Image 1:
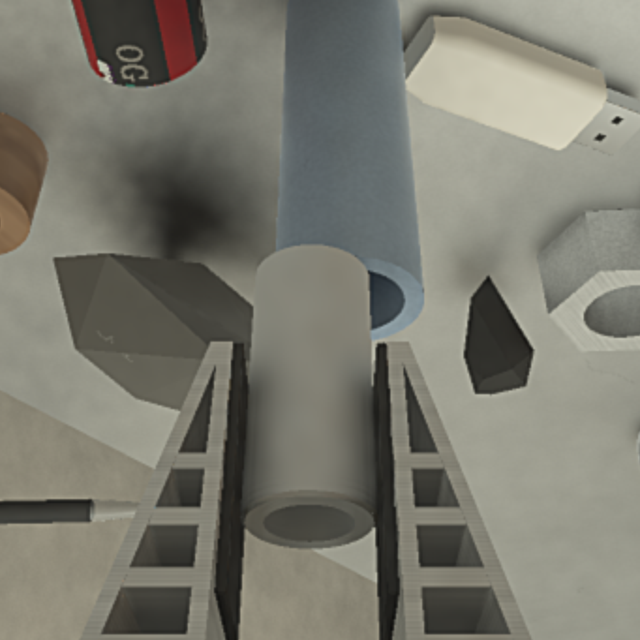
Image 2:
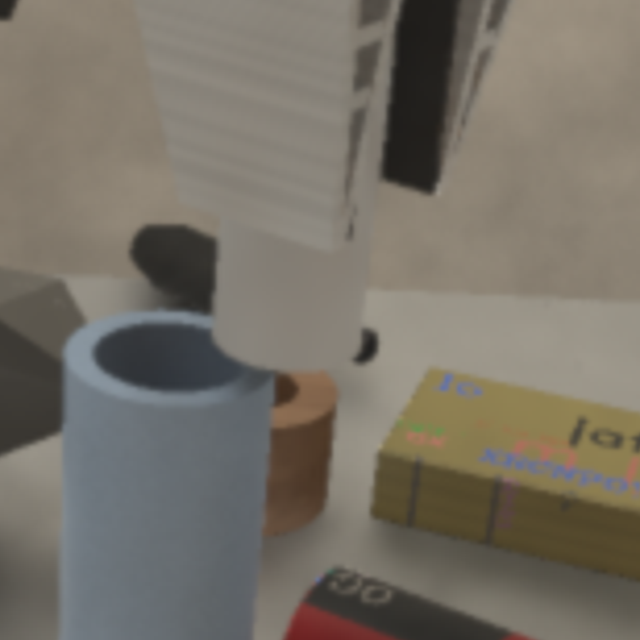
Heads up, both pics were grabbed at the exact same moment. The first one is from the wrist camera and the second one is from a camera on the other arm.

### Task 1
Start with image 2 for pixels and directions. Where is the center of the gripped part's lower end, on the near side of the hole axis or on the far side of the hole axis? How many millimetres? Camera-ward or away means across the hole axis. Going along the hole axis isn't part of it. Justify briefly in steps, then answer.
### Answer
Image 2: tip at (286, 338), hole at (171, 356)
Image 1: tip at (312, 279), hole at (348, 302)
Let g be the gap along the axis, d the offset away from image 2's camera, and s the offset to the right in image 2
s ≈ 11.1 mm
In image 2 it looks 2.4 mm out along the axis: 0.9 g + 0.44 d - 0.01 s = 2.4
In image 1 it looks -4.6 mm across the axis (right is positive): -0.86 d - 0.51 s = -4.6
Solving: g = 3.4 mm, d = -1.2 mm
Answer: near side, 1.2 mm

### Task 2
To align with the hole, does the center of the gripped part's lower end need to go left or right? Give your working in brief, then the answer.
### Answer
Tip at (286, 338), hole at (171, 356)
Gap along the axis ≈ 3.5 mm
Pushed straight in, it lands at (283, 370)
Its miss has a component of 113.4 px right
Scale that way ≈ 10.21 px/mm
Offset = 113.4 / 10.21 = 11.1 mm
Answer: left
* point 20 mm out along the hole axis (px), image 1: (351, 438)
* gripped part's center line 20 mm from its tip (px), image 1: (310, 425)
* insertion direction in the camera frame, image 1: [0.00, -0.72, 0.70]
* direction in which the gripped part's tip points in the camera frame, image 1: [0.00, -0.72, 0.70]
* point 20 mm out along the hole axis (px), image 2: (181, 161)
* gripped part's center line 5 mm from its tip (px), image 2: (290, 291)
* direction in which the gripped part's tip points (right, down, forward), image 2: [-0.09, 0.84, 0.54]
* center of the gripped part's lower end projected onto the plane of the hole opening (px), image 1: (312, 257)
